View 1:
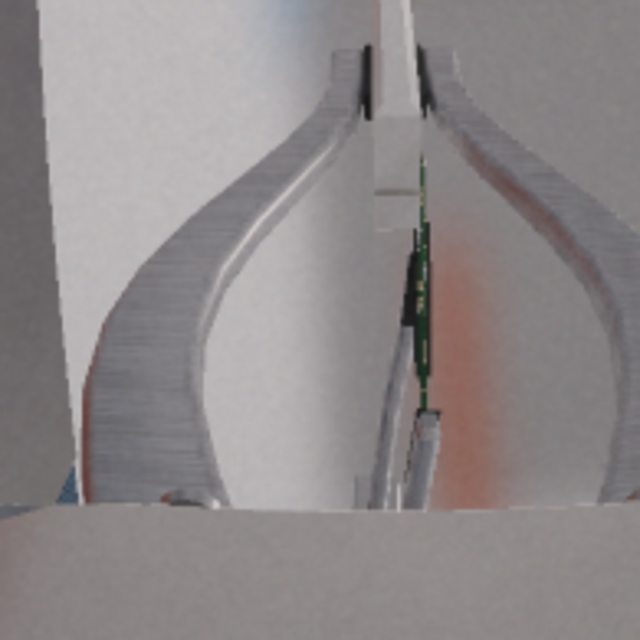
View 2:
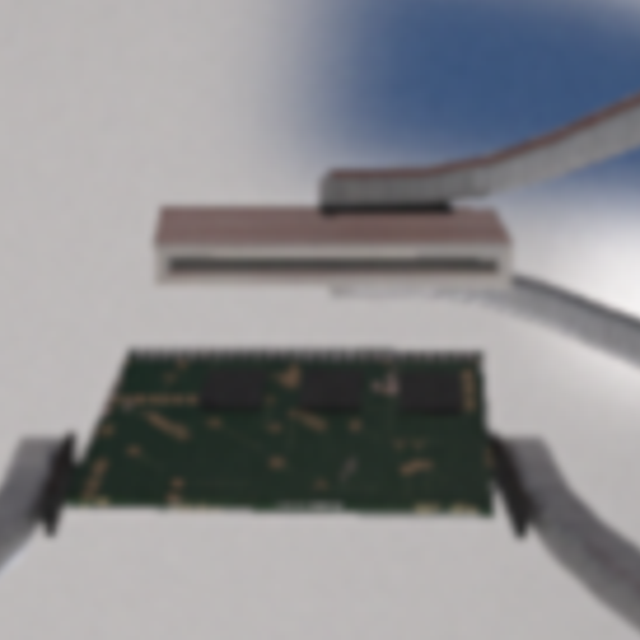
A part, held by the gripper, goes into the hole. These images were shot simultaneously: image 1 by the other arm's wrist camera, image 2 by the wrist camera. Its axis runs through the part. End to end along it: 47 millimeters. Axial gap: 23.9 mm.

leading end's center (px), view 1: (421, 226)
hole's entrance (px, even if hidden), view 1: (393, 143)
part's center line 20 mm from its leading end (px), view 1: (423, 293)
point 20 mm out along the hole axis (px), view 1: (392, 226)
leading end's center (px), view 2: (304, 352)
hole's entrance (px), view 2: (334, 265)
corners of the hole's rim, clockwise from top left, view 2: (169, 258), (498, 259), (497, 272), (169, 272)
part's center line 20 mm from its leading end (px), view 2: (294, 411)
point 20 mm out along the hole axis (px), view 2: (341, 305)
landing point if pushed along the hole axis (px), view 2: (299, 300)
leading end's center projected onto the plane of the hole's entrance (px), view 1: (423, 128)
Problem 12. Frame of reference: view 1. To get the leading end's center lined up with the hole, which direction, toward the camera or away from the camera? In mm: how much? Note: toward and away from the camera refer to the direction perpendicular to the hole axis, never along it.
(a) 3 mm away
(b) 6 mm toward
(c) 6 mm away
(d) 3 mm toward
b
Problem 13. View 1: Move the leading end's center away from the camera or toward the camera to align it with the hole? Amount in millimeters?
toward, 6 mm
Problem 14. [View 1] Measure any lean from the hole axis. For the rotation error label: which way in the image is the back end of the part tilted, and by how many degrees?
Right, 3°
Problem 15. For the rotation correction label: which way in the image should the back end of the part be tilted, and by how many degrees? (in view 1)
Left, 3°
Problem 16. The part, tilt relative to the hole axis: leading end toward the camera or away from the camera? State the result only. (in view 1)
toward
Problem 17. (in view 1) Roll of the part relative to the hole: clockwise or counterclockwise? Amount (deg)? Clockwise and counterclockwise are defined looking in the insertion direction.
counterclockwise, 2 degrees
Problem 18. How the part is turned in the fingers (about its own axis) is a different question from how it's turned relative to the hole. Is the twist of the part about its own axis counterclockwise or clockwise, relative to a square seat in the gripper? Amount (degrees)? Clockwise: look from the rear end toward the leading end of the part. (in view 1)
counterclockwise, 2 degrees
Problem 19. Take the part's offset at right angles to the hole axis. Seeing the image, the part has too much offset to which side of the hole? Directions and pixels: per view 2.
The left
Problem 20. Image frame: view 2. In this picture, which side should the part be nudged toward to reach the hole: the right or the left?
It should be nudged toward the right.
